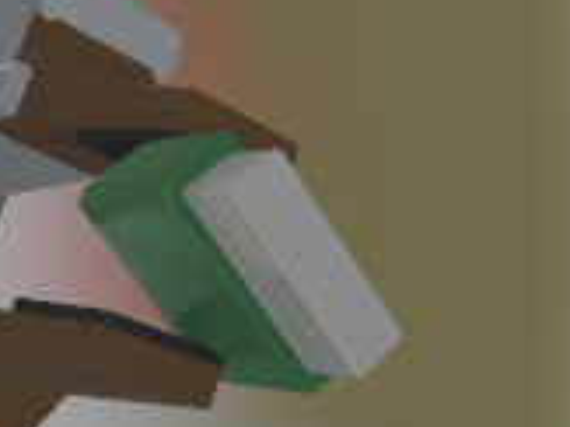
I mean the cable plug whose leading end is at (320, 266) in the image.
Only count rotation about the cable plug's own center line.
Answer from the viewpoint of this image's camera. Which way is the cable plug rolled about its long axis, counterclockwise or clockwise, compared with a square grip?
clockwise
